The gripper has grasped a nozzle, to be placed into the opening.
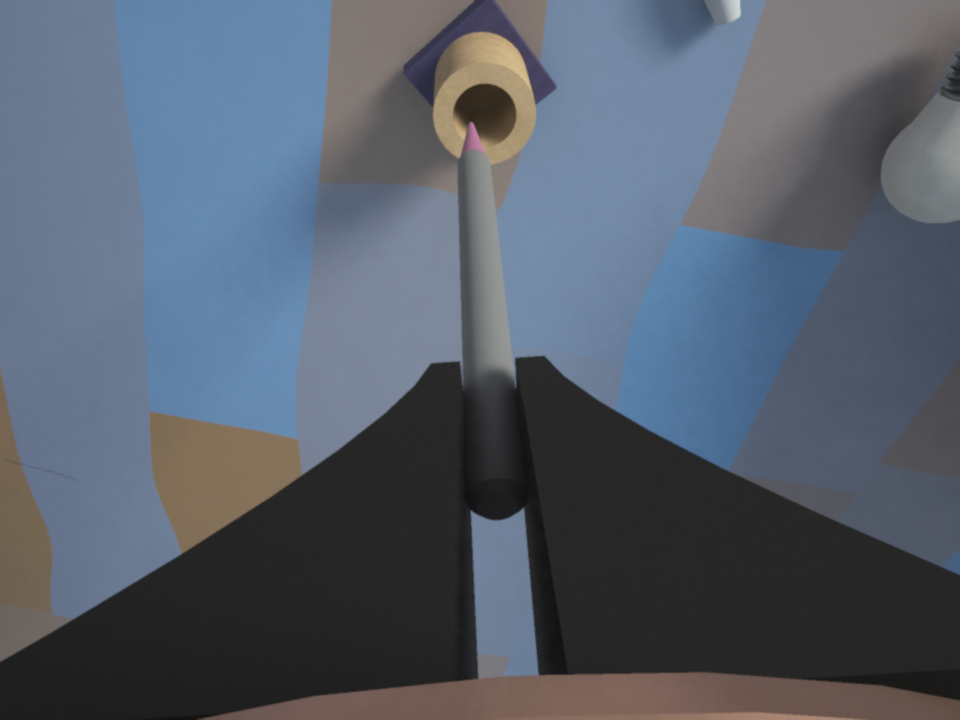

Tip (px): (471,124)
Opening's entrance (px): (484,116)
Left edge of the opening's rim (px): (452,119)
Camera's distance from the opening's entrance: 15.7 cm
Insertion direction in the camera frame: [-0.03, -0.63, 0.77]
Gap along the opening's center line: 4 mm
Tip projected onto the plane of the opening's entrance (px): (470,117)

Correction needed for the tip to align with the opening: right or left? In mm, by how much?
Right, 3 mm

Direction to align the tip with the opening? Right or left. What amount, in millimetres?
Right, 3 mm
